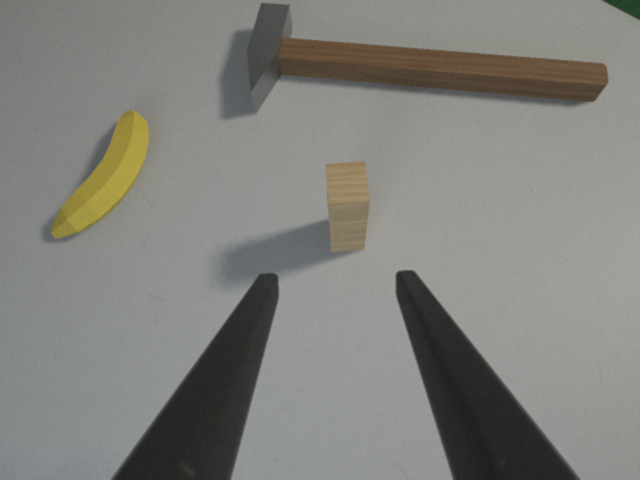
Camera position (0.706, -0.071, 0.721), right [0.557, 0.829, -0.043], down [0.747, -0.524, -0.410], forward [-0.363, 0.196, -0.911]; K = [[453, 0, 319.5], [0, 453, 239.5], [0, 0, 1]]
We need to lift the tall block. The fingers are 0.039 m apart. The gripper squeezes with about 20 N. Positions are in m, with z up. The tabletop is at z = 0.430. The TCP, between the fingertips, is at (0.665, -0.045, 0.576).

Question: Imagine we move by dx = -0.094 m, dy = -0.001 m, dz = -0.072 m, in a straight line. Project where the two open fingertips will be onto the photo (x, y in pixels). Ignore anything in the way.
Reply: (203, 195) and (273, 193)

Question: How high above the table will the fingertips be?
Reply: 0.074 m

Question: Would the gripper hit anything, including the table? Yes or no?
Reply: No
